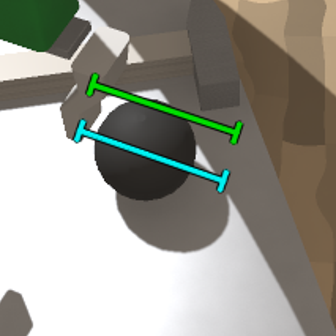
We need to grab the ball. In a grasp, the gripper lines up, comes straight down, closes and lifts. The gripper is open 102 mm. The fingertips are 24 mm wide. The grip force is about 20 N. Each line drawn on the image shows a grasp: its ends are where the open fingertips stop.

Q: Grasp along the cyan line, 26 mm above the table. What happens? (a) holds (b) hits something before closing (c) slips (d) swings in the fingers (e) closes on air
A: a
